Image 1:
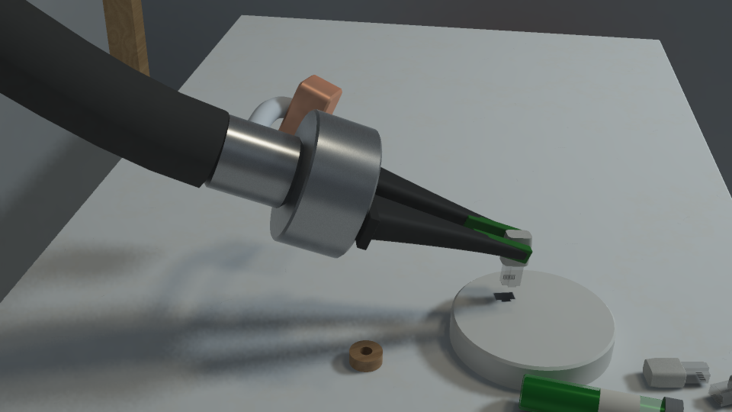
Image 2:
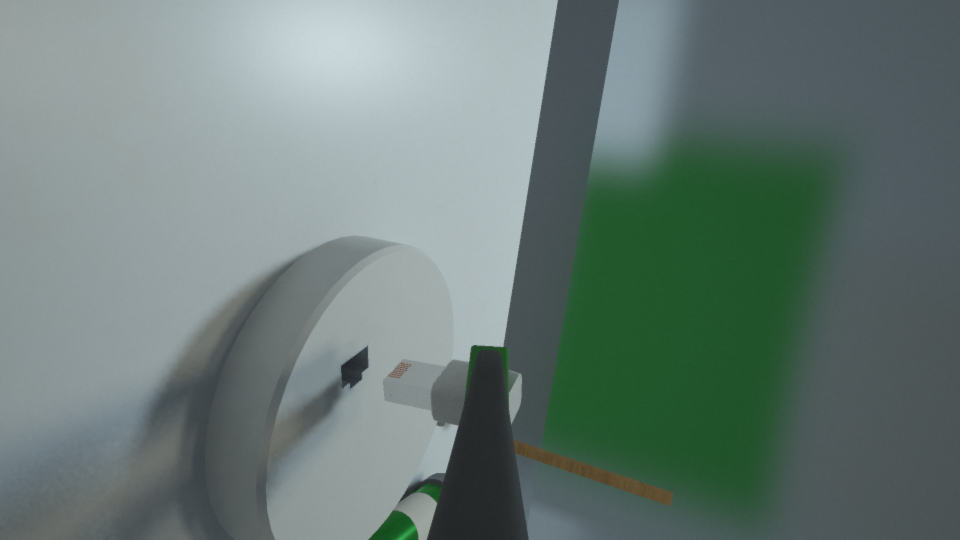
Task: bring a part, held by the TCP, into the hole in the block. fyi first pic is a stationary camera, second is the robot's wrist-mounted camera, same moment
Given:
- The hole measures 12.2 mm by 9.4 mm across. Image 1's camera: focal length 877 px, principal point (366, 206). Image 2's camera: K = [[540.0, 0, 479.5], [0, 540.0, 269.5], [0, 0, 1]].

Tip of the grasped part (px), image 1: (509, 282)
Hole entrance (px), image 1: (504, 296)
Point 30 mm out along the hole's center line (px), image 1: (508, 256)
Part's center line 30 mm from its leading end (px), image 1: (517, 240)
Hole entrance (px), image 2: (355, 366)
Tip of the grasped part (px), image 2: (393, 379)
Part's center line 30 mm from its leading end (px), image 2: (496, 398)
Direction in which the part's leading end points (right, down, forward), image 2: [-0.94, -0.11, 0.32]
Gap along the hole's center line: 11.3 mm
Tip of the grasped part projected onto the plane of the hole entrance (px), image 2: (359, 368)
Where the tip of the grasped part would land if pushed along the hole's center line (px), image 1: (508, 297)
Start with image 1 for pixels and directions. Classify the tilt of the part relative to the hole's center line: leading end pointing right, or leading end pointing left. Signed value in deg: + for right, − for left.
-3.3
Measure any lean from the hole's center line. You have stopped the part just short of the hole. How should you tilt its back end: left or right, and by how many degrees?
Left, 3.3°
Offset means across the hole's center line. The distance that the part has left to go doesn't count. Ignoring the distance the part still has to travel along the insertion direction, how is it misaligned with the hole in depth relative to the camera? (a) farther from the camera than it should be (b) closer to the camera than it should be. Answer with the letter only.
b
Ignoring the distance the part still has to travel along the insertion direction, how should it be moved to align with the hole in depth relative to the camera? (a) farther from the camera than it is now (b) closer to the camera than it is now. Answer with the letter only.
a
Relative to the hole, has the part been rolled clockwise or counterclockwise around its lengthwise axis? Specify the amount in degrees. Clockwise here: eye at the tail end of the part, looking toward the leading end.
0.0 degrees
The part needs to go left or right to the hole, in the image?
Left
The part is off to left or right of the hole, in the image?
Right
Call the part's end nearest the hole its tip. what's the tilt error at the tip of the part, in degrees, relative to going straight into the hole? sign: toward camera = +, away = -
+4.9°
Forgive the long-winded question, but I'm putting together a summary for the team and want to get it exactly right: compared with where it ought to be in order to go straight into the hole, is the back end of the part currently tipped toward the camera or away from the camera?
Away
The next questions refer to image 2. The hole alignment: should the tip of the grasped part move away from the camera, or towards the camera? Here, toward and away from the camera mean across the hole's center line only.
Towards
